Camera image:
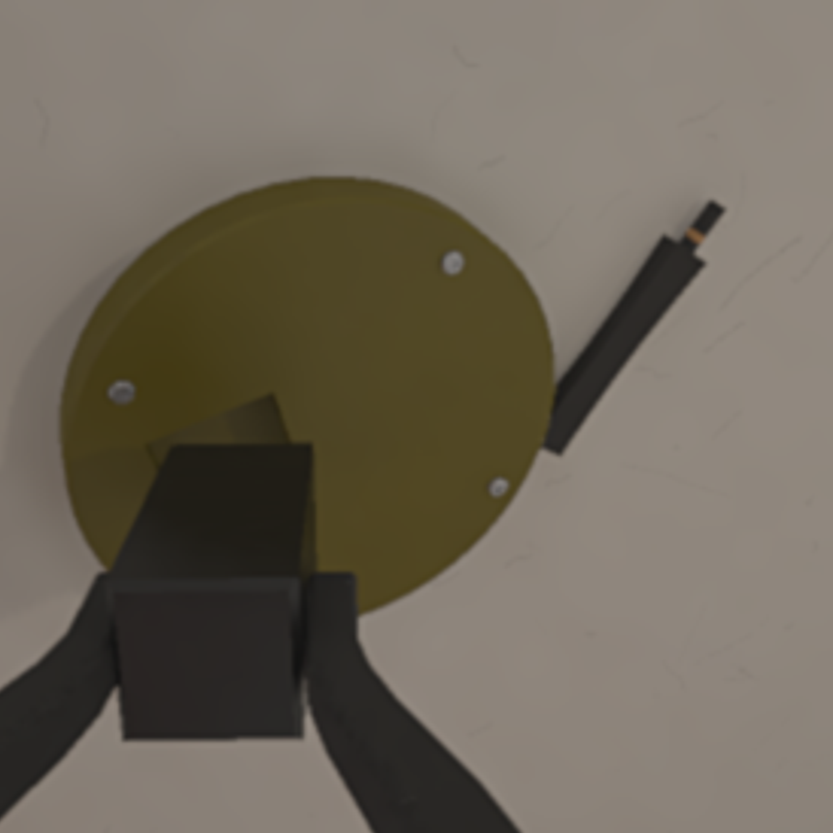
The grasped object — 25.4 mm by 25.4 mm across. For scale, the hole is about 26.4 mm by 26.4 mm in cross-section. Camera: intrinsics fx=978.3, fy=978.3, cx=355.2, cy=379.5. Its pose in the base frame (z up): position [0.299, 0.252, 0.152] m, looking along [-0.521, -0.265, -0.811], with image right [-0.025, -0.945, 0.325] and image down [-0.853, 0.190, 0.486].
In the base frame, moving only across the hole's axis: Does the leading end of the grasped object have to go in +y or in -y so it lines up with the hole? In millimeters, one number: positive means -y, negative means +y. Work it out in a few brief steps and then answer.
Move right ≈ -0.2 mm, along [0.21, -0.98, 0.00]
Move away from the camera ≈ 3.2 mm, along [-0.98, -0.21, 0.00]
y: -0.2 × -0.98 + 3.2 × -0.21 = -0.5 mm
=> 0.5
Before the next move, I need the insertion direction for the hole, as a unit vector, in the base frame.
[0.00, 0.00, -1.00]
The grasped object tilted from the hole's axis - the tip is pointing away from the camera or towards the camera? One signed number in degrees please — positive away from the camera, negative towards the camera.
18
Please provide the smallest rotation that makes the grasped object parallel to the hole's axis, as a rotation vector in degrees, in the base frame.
[18, -14, 0]
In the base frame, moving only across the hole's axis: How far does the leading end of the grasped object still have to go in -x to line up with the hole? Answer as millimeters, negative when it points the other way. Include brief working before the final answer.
Move right ≈ -0.2 mm, along [0.21, -0.98, 0.00]
Move away from the camera ≈ 3.2 mm, along [-0.98, -0.21, 0.00]
x: -0.2 × 0.21 + 3.2 × -0.98 = -3.2 mm
=> 3.2
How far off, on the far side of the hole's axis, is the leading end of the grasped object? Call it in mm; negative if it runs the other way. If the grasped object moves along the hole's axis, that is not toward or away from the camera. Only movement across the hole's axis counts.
-3.2
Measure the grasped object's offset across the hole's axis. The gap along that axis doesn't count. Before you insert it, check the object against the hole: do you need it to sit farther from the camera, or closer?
Farther
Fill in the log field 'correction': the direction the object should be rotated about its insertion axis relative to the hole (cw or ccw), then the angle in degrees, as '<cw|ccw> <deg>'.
ccw 16
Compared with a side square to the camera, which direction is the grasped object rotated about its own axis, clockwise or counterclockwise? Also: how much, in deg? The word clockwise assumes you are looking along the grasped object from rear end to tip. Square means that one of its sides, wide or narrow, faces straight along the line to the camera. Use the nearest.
Counterclockwise, 15°
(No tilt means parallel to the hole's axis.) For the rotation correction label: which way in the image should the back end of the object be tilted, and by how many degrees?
Right, 15°
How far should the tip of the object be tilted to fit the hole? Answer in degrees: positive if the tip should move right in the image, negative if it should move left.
-15°
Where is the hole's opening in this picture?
(230, 468)
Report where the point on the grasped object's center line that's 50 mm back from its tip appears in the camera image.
(207, 665)
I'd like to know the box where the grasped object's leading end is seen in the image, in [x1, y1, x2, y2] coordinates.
[179, 446, 311, 562]
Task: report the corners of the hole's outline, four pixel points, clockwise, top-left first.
(144, 444), (273, 391), (309, 491), (189, 541)
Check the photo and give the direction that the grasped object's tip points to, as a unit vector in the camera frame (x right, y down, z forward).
[0.00, -0.31, 0.95]
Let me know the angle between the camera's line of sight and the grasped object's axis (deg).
26°
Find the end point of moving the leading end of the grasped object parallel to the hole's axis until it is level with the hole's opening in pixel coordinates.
(226, 456)
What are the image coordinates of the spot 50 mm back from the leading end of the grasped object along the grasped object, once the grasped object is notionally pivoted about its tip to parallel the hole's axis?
(329, 714)
